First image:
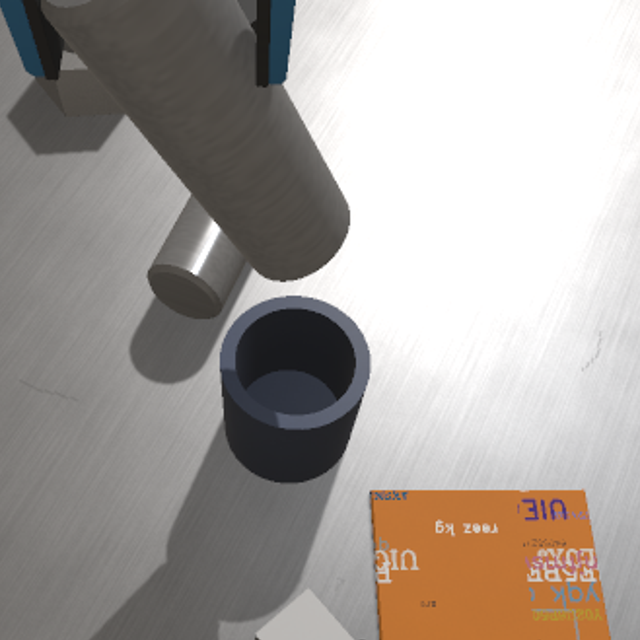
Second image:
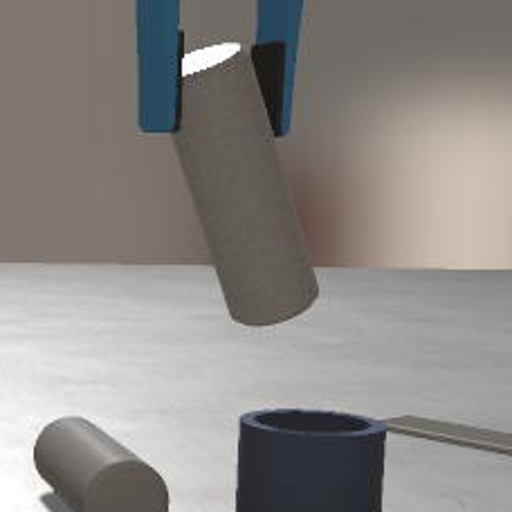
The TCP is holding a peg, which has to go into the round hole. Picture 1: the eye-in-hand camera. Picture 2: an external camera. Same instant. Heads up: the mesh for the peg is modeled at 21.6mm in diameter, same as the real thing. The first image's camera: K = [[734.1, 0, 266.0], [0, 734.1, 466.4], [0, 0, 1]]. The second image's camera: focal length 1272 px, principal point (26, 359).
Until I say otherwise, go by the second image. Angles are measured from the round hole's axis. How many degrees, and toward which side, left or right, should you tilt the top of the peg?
18 degrees, right
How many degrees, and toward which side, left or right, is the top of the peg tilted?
18 degrees, left
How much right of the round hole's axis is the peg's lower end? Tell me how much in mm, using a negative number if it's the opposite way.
-9.6
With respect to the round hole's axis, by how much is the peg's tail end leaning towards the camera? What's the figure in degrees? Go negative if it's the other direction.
20
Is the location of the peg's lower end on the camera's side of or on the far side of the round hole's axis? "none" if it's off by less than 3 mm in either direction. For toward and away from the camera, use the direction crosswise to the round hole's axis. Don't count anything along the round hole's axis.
Far side
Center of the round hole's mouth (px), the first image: (295, 360)
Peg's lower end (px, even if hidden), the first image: (299, 235)
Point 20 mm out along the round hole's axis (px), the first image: (301, 309)
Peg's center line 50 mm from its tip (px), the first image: (154, 22)
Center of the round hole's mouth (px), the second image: (312, 421)
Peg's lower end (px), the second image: (275, 306)
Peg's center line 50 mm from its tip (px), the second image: (214, 109)
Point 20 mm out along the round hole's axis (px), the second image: (316, 335)
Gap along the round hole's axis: 25.5 mm
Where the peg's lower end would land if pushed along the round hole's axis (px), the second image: (270, 412)
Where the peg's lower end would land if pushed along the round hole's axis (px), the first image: (292, 309)
